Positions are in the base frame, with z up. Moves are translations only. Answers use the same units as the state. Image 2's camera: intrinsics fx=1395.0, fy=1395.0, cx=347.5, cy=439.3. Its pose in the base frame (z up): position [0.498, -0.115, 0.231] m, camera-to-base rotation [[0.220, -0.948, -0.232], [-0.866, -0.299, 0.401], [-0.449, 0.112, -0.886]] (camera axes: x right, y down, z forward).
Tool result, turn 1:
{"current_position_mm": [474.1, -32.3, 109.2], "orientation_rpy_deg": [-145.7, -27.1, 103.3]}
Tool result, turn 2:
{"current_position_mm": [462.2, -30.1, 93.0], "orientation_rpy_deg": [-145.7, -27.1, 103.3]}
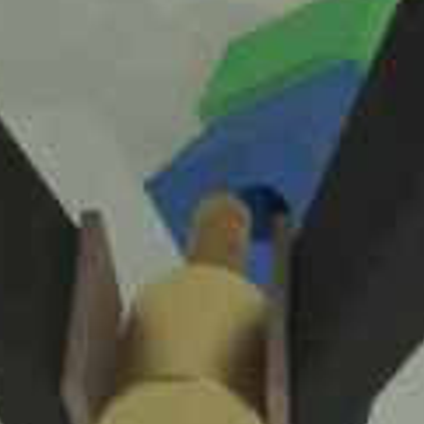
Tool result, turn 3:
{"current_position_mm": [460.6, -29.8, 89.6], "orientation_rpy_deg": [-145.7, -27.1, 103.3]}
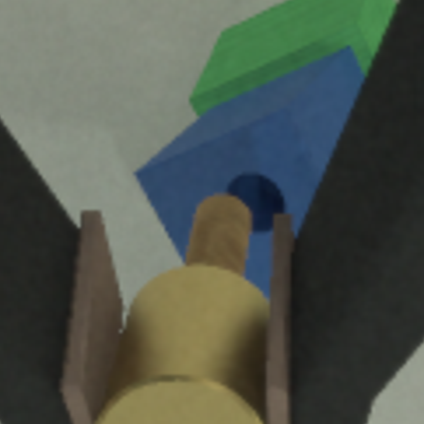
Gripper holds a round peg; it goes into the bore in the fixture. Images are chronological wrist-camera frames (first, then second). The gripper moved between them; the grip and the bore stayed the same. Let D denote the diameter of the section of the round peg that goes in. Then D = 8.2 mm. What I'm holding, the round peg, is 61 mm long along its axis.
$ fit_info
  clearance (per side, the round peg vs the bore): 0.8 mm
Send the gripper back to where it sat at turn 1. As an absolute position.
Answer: [474.1, -32.3, 109.2]
